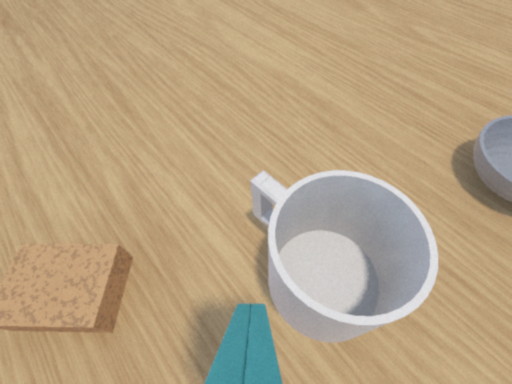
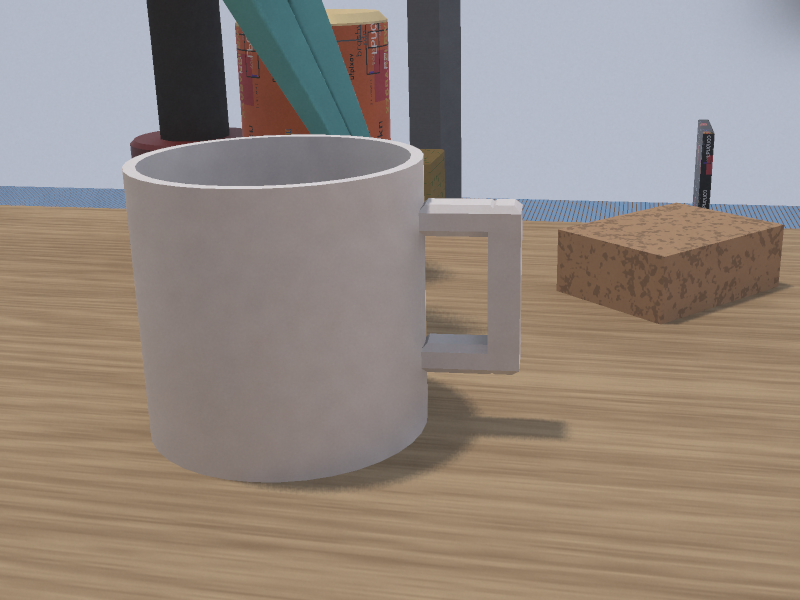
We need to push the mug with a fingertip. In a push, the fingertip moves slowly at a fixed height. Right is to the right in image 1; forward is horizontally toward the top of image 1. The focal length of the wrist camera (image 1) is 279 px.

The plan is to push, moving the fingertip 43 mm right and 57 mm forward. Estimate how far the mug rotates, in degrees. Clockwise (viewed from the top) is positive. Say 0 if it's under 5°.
27

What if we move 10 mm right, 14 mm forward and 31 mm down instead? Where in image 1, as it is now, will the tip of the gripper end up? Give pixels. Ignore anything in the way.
(271, 294)

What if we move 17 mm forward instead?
(251, 275)

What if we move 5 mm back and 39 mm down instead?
(254, 329)

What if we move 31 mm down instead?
(254, 319)

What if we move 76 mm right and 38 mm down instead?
(382, 320)

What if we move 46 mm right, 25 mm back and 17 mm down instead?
(346, 368)

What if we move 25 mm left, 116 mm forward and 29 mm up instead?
(211, 106)
